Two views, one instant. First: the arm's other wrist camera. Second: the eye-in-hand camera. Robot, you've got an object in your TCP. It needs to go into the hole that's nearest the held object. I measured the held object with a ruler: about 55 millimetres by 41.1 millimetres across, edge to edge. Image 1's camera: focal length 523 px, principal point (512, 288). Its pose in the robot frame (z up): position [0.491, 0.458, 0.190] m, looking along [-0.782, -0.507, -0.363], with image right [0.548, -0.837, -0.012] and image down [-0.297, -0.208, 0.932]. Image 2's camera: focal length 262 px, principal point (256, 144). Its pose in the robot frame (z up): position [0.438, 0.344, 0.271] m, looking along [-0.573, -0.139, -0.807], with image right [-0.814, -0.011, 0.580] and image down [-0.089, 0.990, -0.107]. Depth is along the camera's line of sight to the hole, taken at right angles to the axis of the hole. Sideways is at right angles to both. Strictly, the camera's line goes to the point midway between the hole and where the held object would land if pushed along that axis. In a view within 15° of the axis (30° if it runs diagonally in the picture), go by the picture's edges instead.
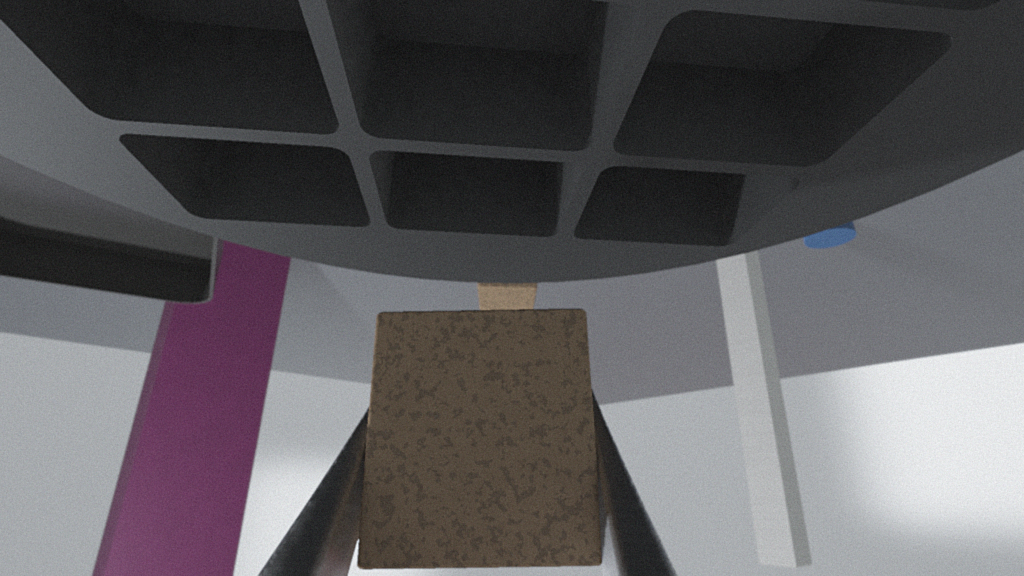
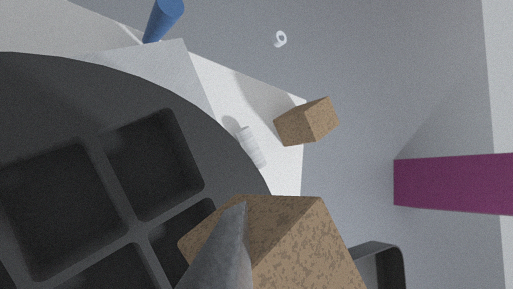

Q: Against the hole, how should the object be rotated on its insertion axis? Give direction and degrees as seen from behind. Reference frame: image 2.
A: Clockwise 5.9°
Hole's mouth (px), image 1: (475, 199)
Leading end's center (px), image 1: (485, 331)
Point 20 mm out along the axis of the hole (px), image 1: (472, 257)
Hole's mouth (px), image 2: (199, 253)
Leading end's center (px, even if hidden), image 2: (234, 257)
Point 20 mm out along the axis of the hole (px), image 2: (212, 260)
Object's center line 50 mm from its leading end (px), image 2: (302, 286)
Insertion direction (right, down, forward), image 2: [-0.58, 0.11, 0.81]
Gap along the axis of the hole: 41.3 mm
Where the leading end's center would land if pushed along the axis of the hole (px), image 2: (202, 242)
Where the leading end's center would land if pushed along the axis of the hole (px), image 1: (489, 208)
